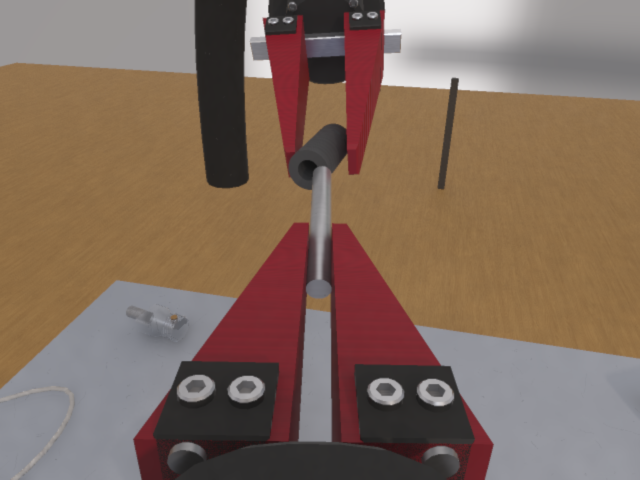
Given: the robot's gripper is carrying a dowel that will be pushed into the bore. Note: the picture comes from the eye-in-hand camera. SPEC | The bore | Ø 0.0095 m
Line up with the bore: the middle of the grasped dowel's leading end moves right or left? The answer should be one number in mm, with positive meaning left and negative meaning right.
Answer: 7.0
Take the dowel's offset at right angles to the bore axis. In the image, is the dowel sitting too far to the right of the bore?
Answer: Yes
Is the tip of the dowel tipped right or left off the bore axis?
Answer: left
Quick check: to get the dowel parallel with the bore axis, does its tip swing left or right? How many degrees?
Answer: 15 deg right
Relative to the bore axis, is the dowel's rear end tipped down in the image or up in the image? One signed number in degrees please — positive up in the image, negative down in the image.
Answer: -8
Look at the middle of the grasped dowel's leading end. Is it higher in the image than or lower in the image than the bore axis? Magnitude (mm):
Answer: 0.2 mm lower
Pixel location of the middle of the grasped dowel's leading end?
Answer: (322, 174)
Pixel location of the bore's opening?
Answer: (308, 170)
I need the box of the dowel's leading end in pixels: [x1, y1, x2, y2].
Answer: [312, 166, 331, 182]
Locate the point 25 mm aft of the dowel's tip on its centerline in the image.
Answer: (321, 205)
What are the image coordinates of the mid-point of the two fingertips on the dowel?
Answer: (319, 244)
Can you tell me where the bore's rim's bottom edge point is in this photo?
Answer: (308, 180)
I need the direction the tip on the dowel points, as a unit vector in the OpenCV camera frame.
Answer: [0.00, -0.59, 0.81]
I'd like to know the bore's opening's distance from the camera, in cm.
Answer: 21.5 cm
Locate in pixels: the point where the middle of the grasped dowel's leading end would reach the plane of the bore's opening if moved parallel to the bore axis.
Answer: (323, 172)
